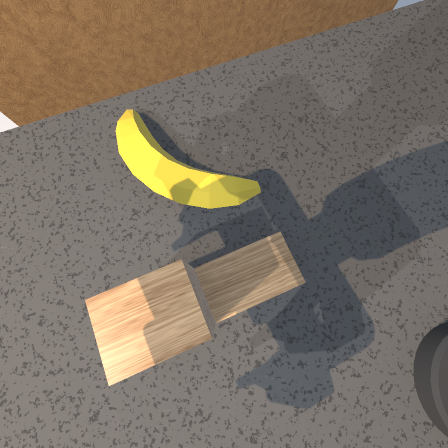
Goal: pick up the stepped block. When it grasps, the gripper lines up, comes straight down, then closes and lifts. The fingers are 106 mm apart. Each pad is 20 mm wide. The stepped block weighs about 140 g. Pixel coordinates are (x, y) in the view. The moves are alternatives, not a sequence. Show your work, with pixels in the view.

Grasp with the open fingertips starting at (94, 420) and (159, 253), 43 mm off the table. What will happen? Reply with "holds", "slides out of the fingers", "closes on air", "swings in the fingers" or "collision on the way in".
Way in: clear.
The fingers overlap it by 31 mm from their tips.
They meet a corner or a slope.
That's too steep for friction to hold.
Answer: slides out of the fingers

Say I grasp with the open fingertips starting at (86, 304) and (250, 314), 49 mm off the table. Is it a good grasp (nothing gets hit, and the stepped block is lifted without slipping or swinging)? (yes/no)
Way in: clear.
The fingers overlap it by 25 mm from their tips.
Width at the pads: 71 mm
Once gripped, the pads press on it about 10° from head-on.
Weight: about 140 g
Center of mass: (180, 305), 15 mm horizontally from the middle of where it's gripped
The pads can hold that.
Answer: yes

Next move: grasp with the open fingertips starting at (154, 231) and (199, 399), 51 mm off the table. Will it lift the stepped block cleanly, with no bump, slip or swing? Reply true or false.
Way in: clear.
The fingers overlap it by 22 mm from their tips.
Width at the pads: 47 mm
Once gripped, the pads press on it about 5° from head-on.
Weight: about 140 g
Center of mass: (180, 305), 1 mm horizontally from the middle of where it's gripped
The pads can hold that.
Answer: true

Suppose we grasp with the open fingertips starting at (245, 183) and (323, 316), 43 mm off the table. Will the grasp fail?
Way in: clear.
Between the pads: nothing. They close 32 mm short of it.
Answer: Yes

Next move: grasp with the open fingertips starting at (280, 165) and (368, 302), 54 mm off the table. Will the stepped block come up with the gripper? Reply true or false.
Way in: clear.
Between the pads: nothing. They close 80 mm to the side of it.
Answer: false
